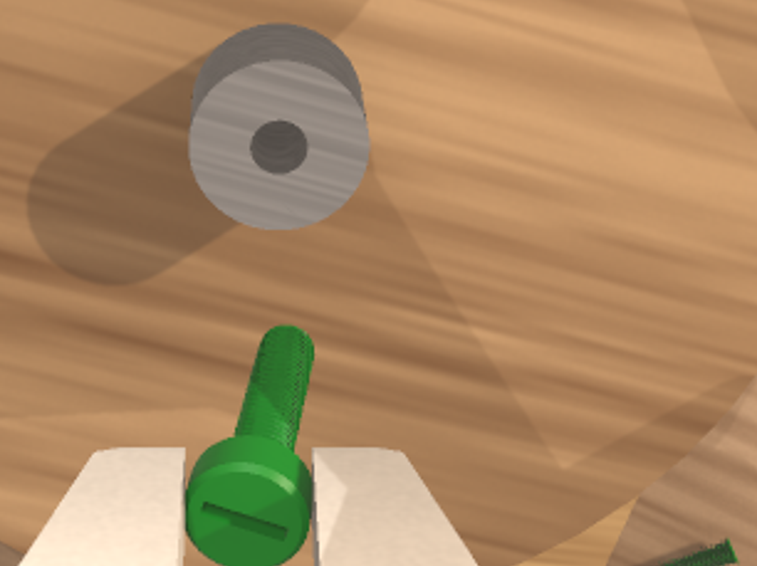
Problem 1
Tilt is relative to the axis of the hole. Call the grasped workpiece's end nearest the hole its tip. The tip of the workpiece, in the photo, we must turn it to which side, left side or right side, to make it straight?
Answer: left
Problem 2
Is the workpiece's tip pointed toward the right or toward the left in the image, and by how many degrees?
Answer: Toward the right, 7.7°
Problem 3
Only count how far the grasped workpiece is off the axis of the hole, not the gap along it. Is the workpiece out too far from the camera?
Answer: Yes
